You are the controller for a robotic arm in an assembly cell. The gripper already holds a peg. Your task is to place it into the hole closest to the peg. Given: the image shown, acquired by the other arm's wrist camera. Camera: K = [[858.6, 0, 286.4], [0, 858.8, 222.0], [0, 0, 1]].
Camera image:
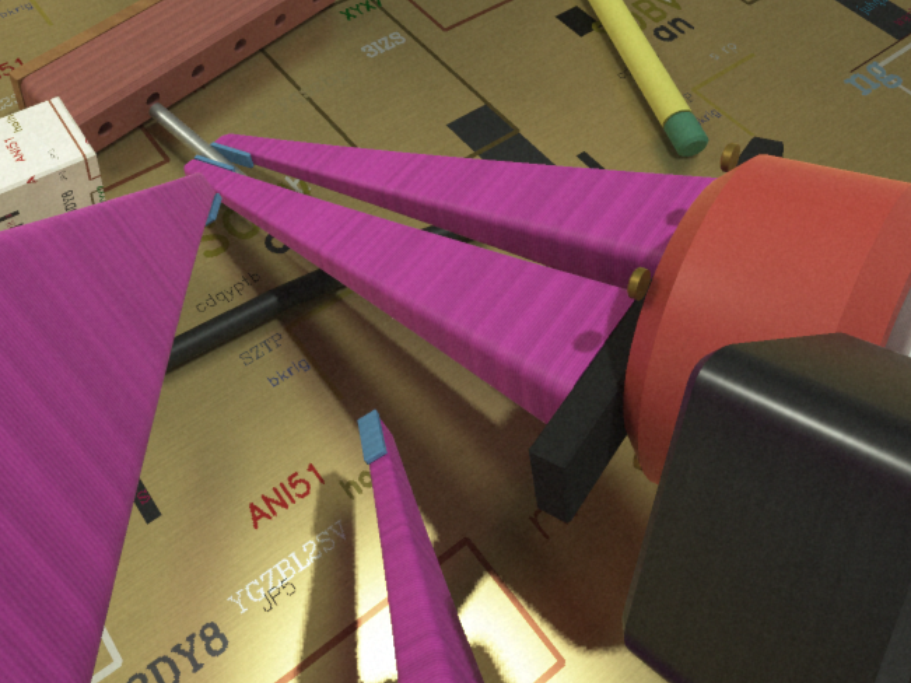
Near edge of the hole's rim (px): (149, 96)
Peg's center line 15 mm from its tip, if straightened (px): (190, 138)
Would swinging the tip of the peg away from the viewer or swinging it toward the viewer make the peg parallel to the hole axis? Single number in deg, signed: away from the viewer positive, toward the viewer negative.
0
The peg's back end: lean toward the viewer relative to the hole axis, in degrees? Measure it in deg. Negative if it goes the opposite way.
0
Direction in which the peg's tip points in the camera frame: [-0.70, -0.59, 0.40]
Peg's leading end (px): (154, 109)
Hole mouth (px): (153, 99)
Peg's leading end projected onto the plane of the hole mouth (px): (150, 105)
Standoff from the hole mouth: 2.2 mm
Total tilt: 0 deg
